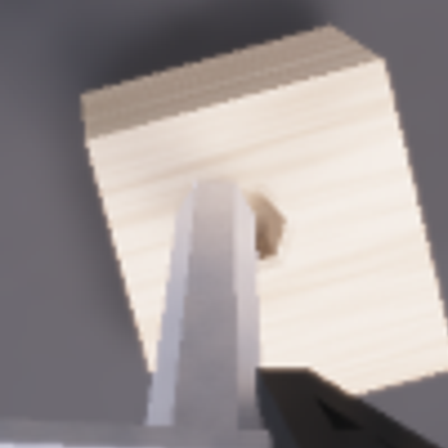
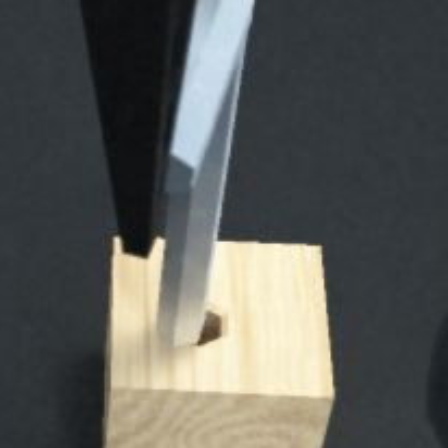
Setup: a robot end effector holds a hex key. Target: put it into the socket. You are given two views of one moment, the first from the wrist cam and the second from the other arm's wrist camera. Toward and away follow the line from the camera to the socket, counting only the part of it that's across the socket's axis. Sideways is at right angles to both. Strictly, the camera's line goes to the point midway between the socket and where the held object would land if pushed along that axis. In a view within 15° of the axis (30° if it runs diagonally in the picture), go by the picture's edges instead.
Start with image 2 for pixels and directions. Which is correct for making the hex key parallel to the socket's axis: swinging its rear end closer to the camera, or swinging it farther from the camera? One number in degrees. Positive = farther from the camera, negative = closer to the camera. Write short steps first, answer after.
If it were straight, the hex key would be seen about 40° from end-on
It's seen about 33° from end-on
Its rear end leans 40 - 33 = 7° closer to the camera, so its tip points farther from the camera
Final answer: +7
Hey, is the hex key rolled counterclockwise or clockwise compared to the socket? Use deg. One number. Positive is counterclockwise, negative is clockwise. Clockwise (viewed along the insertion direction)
-16
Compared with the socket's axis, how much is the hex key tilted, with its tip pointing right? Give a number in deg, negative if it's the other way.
0
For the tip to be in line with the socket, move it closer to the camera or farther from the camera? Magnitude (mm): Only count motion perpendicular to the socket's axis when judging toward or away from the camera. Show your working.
Image 2: tip at x=179, y=328, socket at x=199, y=321
Image 1: tip at x=215, y=213, socket at x=249, y=231
Let g be the gap along the axis, d the offset away from image 2's camera, and s the offset to the right in image 2
s ≈ -3.5 mm
In image 2 it looks -1.8 mm out along the axis: 0.64 g + 0.77 d + 0.01 s = -1.8
In image 1 it looks -2.8 mm across the axis (right is positive): 0.95 d - 0.32 s = -2.8
Solving: g = 2.2 mm, d = -4.1 mm
Final answer: farther, 4.1 mm
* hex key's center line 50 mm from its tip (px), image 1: x=209, y=341
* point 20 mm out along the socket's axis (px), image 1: x=270, y=272
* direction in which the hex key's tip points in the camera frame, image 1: [0.12, -0.23, 0.97]
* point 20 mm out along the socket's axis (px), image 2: x=208, y=253
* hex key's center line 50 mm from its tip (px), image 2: x=199, y=168
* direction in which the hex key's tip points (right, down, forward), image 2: [0.02, 0.57, 0.82]
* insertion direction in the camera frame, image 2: [0.00, 0.66, 0.75]
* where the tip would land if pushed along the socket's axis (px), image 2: x=178, y=335
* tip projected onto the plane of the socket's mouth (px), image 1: x=213, y=209
